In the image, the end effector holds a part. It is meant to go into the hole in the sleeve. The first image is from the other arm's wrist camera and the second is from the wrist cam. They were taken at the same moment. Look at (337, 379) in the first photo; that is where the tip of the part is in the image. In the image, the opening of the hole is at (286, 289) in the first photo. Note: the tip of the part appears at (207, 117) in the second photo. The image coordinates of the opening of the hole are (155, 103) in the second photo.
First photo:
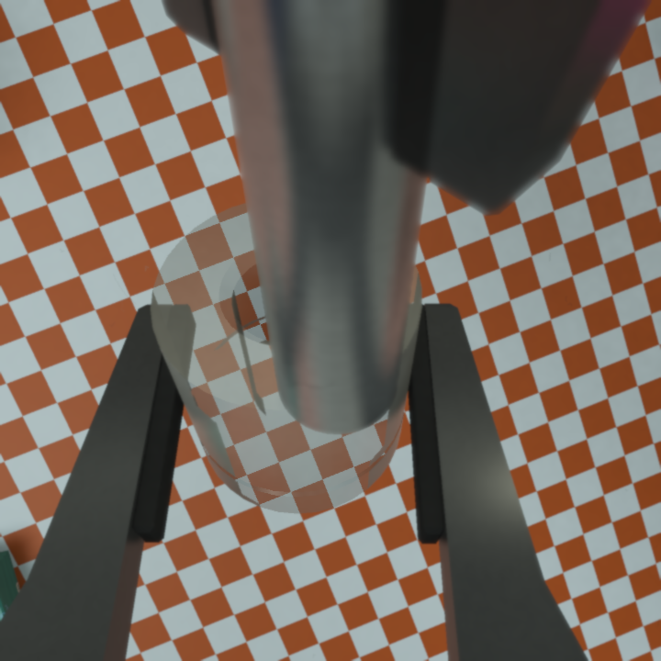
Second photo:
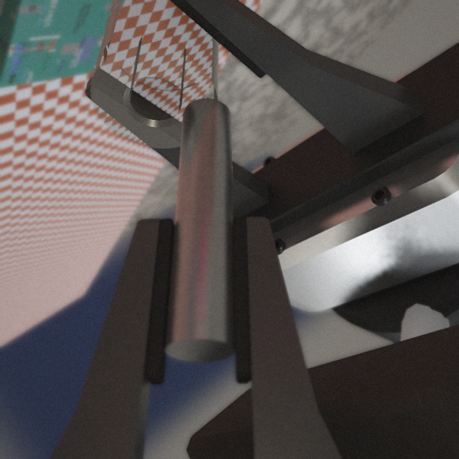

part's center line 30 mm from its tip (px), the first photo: (332, 41)
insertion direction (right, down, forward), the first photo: [0.02, 0.57, 0.82]
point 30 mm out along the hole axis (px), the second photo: (139, 227)
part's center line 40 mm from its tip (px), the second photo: (201, 294)
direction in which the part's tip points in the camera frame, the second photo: [-0.01, -0.83, 0.56]
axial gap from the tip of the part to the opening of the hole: 0 mm
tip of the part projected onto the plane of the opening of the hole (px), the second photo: (207, 117)
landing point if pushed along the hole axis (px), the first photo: (337, 380)
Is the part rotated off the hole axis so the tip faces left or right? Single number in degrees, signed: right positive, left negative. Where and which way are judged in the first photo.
0
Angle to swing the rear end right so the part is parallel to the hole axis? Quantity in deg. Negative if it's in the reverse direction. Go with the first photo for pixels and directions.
0
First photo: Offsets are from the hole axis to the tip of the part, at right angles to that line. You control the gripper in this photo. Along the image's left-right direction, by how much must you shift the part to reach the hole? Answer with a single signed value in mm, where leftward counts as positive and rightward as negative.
+4 mm
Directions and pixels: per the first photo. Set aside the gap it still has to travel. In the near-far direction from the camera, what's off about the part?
It's too near the camera.
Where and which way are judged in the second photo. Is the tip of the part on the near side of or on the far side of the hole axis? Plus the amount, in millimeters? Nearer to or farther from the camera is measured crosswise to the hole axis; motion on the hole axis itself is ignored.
far side, 2 mm
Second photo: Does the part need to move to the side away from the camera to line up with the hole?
No
